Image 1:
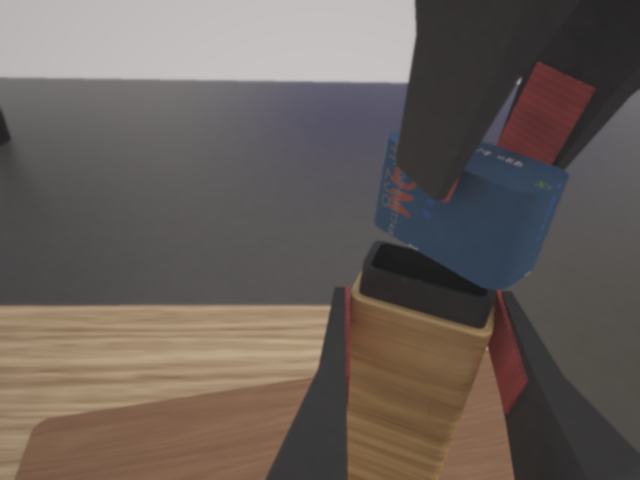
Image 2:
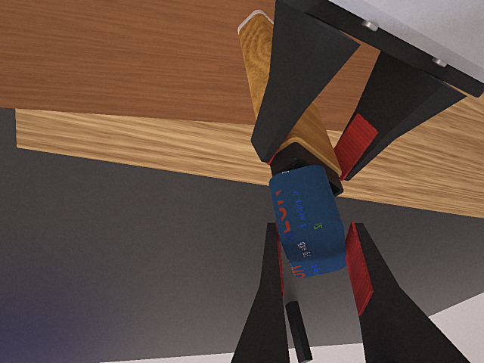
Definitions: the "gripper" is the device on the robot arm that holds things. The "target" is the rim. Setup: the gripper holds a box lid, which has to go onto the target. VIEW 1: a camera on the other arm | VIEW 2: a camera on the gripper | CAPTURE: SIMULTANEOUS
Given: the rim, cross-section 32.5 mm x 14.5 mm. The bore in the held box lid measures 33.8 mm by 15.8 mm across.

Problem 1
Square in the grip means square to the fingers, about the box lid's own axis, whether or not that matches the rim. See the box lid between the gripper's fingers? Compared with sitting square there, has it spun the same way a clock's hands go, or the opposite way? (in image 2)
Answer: It has spun the opposite way to a clock's hands, by 15°.
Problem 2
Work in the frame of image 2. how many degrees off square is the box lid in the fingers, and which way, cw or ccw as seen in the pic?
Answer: 15° ccw
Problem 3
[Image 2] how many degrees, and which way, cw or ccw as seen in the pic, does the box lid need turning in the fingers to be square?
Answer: 15° cw
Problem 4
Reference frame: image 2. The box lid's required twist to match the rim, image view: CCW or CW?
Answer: CCW
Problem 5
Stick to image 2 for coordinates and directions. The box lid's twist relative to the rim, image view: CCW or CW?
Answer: CW
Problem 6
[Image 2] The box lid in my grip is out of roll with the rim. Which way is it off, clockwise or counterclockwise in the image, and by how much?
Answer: Clockwise, by 28°.
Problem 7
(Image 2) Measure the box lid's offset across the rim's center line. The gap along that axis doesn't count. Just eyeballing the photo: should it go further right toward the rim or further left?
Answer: It should go further right.
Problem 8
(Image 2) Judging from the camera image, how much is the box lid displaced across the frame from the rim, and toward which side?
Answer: 4.5 mm toward the left
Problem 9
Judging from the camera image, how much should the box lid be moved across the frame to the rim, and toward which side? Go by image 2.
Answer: 4.5 mm toward the right
